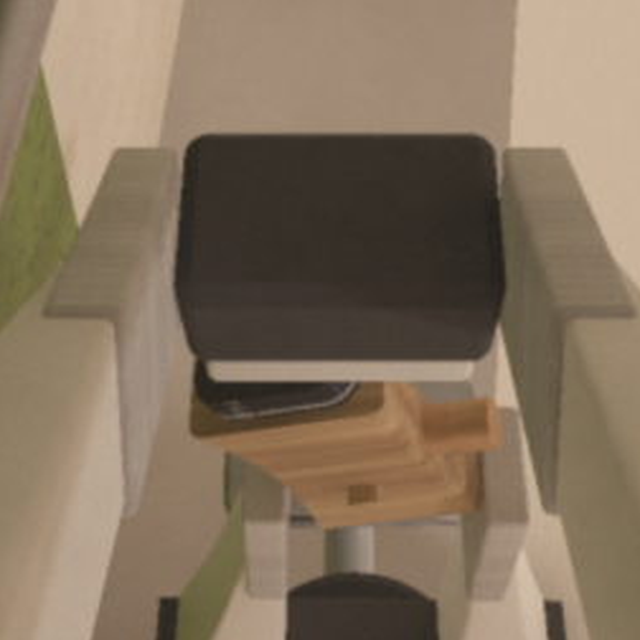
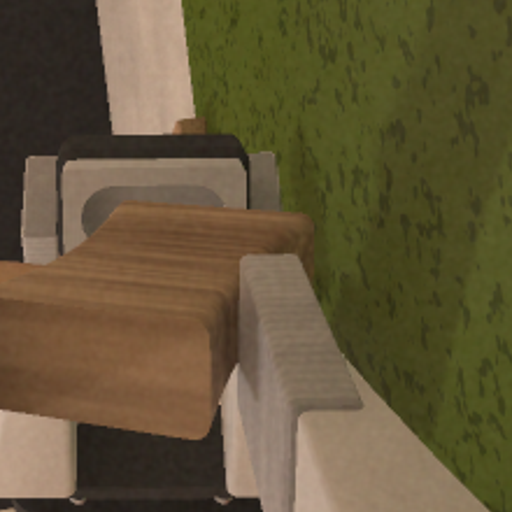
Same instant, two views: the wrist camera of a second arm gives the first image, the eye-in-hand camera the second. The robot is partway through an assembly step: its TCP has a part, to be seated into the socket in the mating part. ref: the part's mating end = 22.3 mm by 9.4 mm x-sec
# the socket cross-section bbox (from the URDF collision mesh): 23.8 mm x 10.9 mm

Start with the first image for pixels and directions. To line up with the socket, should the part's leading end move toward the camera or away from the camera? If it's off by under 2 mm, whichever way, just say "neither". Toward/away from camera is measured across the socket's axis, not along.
Toward
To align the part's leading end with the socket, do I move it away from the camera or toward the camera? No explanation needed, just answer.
Toward
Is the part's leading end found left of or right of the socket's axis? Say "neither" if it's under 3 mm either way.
Left
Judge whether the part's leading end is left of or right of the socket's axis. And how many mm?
9.5 mm left
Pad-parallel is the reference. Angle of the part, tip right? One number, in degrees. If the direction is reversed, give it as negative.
-22.9
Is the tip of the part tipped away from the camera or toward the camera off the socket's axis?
Away
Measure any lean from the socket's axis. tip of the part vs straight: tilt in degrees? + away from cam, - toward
+2.5°
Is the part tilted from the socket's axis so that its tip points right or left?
Left
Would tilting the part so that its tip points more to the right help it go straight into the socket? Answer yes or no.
yes
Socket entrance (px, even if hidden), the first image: [339, 309]
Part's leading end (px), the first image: [265, 363]
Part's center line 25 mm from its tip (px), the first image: [335, 425]
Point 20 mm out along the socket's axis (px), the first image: [339, 373]
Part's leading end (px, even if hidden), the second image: [225, 239]
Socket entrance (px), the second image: [154, 218]
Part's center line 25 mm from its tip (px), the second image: [167, 289]
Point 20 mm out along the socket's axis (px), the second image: [157, 250]
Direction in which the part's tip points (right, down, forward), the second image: [0.39, -0.19, 0.90]
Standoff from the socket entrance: 22.4 mm
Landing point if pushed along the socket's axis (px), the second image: [214, 204]
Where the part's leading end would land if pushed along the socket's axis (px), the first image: [256, 292]
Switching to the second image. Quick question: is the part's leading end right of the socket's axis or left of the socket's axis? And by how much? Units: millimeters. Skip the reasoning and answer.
9.7 mm right
